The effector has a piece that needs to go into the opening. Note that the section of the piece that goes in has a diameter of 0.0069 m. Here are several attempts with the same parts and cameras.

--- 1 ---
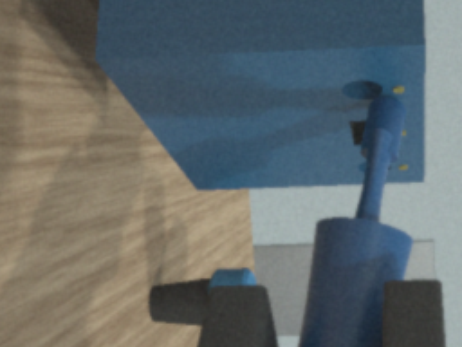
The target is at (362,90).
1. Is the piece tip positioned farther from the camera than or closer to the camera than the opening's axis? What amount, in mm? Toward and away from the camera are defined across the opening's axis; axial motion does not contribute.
4.5 mm farther
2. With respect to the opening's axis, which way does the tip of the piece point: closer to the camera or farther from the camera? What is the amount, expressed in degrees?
0°
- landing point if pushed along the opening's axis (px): (388,101)

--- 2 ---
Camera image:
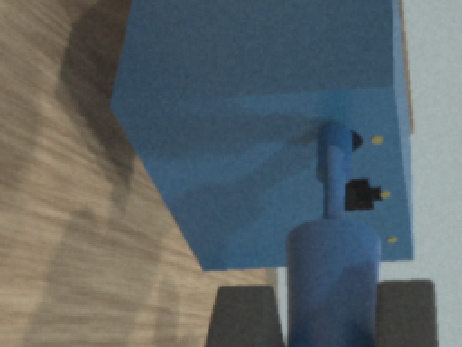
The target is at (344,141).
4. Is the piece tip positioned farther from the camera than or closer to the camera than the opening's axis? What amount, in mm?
3.3 mm closer
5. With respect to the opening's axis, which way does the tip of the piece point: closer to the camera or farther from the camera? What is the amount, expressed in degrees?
2° closer
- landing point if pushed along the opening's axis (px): (334,130)

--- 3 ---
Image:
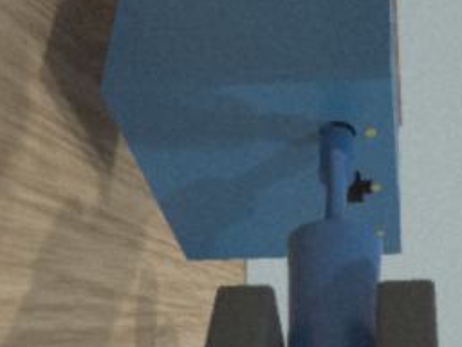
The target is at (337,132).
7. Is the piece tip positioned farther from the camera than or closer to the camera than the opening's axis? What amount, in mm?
0.0 mm
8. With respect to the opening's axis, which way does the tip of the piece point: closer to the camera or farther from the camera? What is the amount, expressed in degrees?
0°
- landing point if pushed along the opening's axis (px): (337,132)

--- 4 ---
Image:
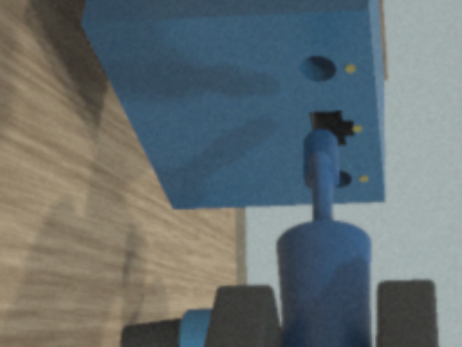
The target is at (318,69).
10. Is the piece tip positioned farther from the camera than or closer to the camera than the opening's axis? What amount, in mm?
5.7 mm farther
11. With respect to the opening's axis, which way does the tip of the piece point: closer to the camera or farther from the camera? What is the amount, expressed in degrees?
1° farther
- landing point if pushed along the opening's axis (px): (322,89)

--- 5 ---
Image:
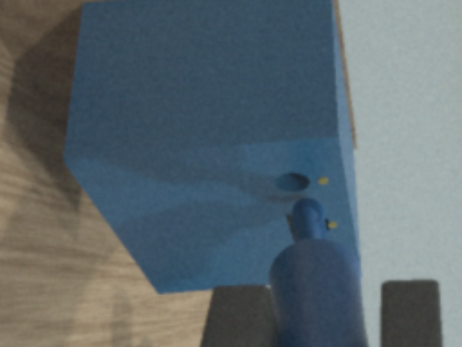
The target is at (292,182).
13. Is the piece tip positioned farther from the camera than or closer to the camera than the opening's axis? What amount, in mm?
5.7 mm farther
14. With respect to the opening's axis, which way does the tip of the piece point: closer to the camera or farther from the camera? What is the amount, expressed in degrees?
29° farther
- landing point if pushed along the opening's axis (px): (306,196)

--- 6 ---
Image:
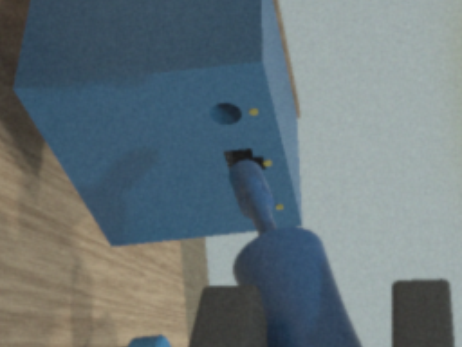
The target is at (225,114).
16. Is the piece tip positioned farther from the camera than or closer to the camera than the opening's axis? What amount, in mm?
11.2 mm closer
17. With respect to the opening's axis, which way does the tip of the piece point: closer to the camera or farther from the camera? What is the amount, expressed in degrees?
9° farther
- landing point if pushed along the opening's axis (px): (243,79)

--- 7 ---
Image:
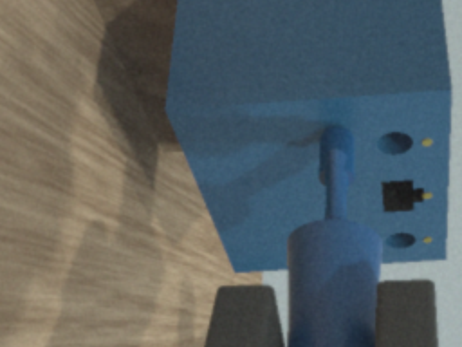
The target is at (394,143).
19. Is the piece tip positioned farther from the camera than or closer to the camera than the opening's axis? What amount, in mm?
4.0 mm closer
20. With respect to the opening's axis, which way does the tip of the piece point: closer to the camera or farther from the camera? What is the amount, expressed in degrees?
0°
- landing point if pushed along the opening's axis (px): (337,133)
